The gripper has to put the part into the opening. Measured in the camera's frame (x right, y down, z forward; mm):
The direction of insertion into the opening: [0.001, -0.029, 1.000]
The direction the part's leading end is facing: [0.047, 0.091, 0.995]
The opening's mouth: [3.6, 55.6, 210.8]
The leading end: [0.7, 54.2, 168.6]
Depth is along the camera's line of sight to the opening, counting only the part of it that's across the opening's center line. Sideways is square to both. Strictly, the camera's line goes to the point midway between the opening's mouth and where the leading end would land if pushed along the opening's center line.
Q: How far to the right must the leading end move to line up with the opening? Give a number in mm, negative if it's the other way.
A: 3

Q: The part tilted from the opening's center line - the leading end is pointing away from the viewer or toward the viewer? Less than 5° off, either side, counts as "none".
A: Away

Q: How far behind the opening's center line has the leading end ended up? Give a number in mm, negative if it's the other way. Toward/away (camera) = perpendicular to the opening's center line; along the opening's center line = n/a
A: -3

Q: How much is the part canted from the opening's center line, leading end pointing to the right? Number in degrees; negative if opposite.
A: 2
